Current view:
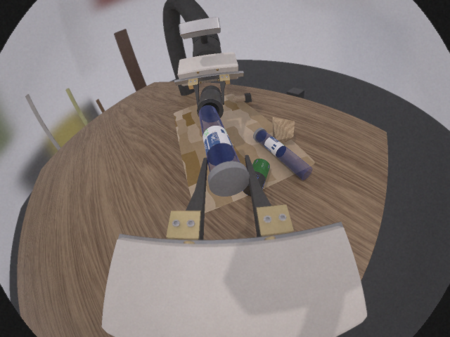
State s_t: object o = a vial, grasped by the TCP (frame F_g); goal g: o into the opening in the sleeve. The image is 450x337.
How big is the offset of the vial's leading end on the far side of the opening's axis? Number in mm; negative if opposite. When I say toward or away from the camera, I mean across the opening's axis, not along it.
-5.4
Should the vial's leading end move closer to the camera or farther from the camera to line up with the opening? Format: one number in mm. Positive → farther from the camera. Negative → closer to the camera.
+5.4
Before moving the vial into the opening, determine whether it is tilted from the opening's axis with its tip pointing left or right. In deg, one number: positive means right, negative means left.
-8
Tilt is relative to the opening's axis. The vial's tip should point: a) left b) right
b
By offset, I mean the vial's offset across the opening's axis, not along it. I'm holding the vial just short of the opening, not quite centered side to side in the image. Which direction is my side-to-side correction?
Rightward.
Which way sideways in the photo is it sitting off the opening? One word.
left
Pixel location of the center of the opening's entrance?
[210, 111]
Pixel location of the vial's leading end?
[207, 113]
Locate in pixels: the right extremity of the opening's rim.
[219, 111]
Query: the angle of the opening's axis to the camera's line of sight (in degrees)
22
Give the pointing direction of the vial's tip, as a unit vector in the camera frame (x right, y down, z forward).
[-0.21, -0.66, 0.72]
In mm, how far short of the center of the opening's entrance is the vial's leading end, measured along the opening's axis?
Unclear from this far: about 18 to 41 mm. A closer look would settle it.
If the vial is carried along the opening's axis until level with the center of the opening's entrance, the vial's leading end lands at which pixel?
[208, 107]
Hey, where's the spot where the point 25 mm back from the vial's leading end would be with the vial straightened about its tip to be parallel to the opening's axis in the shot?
[207, 122]
